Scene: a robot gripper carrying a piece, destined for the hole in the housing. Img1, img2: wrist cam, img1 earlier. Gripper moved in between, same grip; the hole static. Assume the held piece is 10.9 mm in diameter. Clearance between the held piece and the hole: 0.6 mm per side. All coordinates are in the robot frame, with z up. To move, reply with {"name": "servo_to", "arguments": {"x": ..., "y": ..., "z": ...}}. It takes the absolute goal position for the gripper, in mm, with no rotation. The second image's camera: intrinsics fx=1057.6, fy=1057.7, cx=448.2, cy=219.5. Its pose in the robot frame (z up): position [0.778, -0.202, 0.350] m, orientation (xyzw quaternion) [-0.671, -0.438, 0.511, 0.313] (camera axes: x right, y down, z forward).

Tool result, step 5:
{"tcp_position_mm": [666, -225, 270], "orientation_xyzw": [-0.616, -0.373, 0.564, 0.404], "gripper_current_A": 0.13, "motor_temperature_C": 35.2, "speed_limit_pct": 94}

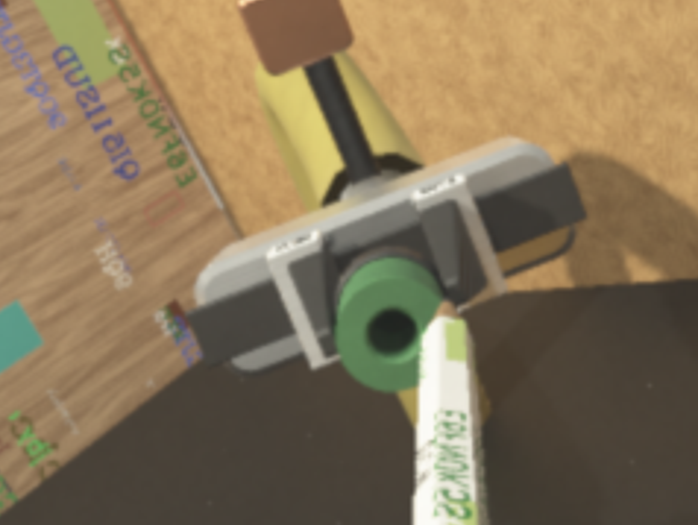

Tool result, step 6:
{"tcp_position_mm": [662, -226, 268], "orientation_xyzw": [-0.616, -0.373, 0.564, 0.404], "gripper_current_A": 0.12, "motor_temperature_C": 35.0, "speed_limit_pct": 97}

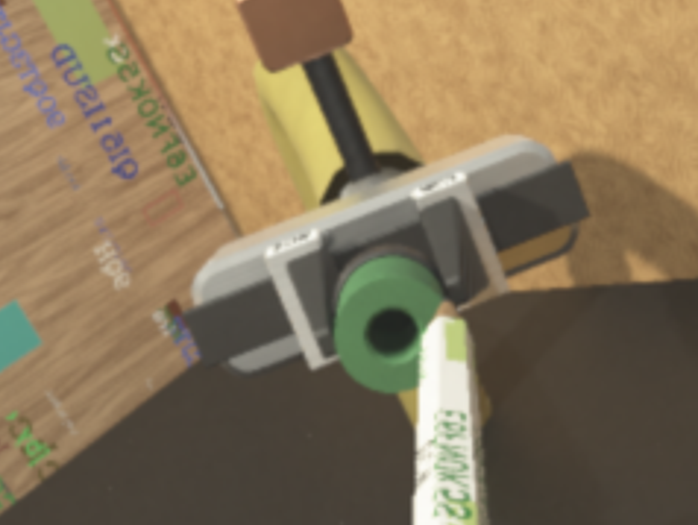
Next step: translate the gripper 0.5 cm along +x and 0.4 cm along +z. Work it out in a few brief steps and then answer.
Now at [662, -226, 268]
Move by [5, 0, 4]
x: 662 + 5 = 667
y: -226 + 0 = -226
z: 268 + 4 = 272
Answer: {"name": "servo_to", "arguments": {"x": 667, "y": -226, "z": 272}}
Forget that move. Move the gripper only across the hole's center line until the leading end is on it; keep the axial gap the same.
{"name": "servo_to", "arguments": {"x": 663, "y": -241, "z": 266}}
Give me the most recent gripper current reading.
0.12 A
